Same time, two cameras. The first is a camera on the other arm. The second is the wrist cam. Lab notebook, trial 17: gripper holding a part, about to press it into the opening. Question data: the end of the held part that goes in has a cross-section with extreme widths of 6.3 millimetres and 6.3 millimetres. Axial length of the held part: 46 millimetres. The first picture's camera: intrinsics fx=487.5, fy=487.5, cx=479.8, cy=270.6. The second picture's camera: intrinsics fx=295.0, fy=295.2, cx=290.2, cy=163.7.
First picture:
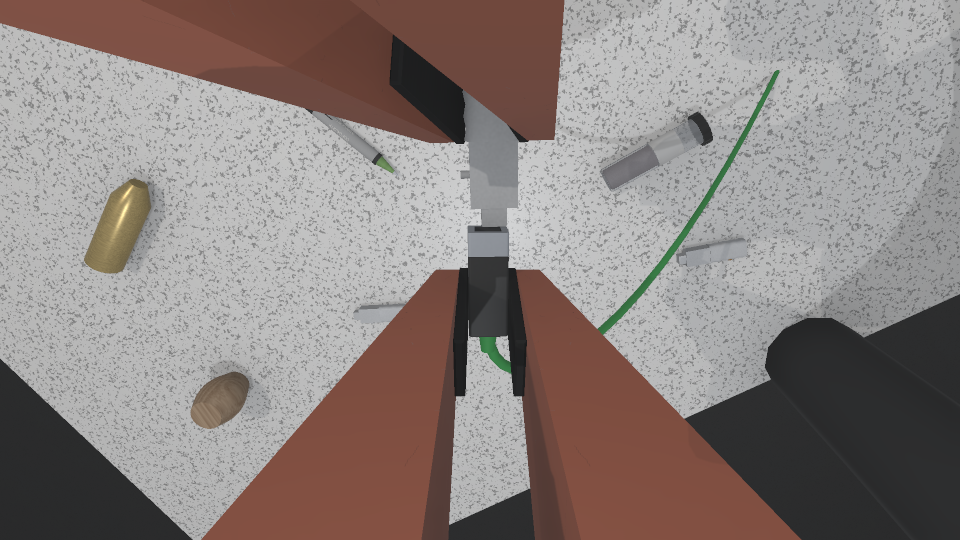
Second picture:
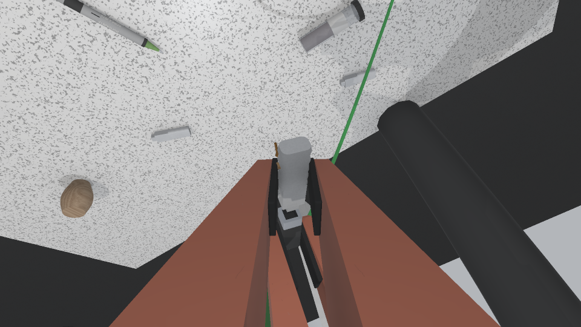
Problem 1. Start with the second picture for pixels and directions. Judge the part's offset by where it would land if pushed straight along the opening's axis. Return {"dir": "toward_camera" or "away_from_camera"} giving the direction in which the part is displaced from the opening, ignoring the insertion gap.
{"dir": "away_from_camera"}
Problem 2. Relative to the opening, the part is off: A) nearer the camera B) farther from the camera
B
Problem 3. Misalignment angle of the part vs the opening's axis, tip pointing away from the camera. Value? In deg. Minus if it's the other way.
6
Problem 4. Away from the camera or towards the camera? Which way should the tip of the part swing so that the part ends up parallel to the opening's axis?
Towards
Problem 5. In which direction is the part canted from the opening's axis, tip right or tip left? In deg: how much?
Left, 1°
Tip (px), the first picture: (493, 223)
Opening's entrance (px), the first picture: (487, 228)
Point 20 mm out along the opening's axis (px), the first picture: (487, 146)
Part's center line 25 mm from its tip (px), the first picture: (492, 122)
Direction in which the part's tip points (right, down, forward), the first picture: [0.03, 0.93, 0.37]
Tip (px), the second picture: (290, 205)
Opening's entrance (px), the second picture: (289, 213)
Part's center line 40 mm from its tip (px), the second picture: (294, 154)
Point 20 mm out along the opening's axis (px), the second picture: (291, 187)
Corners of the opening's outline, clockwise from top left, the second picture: (281, 209), (293, 206), (298, 216), (285, 220)
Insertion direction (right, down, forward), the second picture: [-0.03, 0.71, 0.70]
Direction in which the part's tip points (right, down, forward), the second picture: [-0.04, 0.64, 0.77]
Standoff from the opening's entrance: 1 mm
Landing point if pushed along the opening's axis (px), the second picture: (290, 206)
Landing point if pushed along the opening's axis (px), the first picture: (493, 226)
